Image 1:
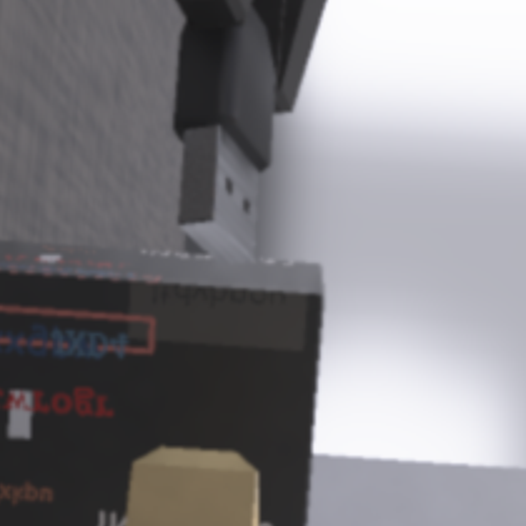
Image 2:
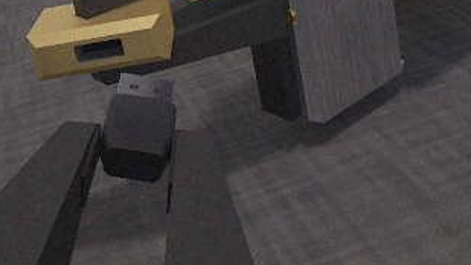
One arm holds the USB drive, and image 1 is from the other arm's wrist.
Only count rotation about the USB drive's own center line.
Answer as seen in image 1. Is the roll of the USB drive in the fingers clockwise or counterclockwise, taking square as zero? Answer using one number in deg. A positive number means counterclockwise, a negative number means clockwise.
5.9
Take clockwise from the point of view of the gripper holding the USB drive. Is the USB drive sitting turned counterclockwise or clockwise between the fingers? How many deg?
5.9° clockwise
